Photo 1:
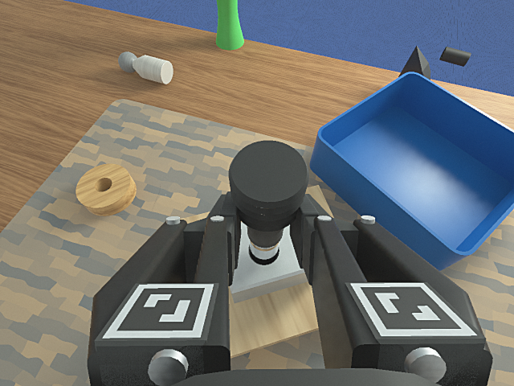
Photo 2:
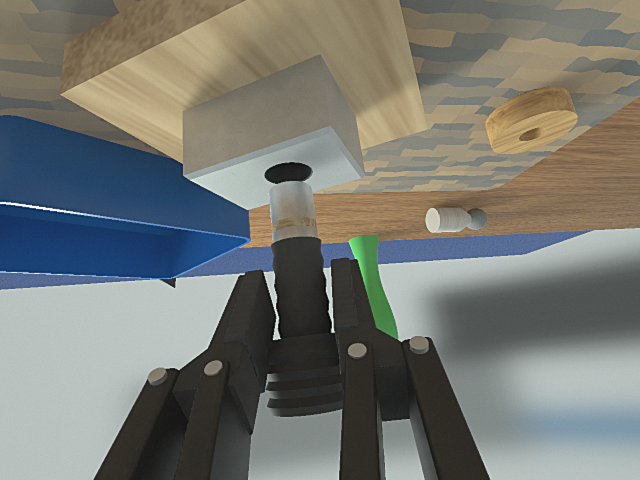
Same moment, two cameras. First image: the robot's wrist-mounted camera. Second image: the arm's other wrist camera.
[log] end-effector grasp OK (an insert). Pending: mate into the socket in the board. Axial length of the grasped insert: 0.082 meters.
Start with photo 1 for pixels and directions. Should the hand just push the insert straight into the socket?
Yes. It's lined up and straight, so guide it straight in.
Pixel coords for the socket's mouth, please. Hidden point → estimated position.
(263, 250)
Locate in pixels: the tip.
(264, 245)
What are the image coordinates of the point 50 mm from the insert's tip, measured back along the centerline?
(266, 207)
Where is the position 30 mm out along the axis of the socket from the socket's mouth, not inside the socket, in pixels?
(265, 231)
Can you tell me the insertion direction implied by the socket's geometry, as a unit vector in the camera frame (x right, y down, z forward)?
[-0.01, 0.52, 0.85]
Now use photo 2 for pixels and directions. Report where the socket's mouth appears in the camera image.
(288, 174)
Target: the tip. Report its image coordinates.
(290, 190)
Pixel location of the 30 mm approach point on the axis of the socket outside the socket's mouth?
(295, 243)
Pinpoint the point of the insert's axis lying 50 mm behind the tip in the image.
(303, 314)
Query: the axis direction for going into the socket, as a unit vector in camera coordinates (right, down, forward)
[-0.12, -0.95, 0.28]
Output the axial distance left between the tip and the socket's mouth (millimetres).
7.2 mm
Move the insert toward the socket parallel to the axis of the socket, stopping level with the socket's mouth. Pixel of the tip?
(288, 174)
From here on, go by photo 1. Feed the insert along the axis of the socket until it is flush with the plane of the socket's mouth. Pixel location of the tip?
(263, 249)
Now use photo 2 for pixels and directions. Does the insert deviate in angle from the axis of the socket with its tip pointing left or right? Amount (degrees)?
0°
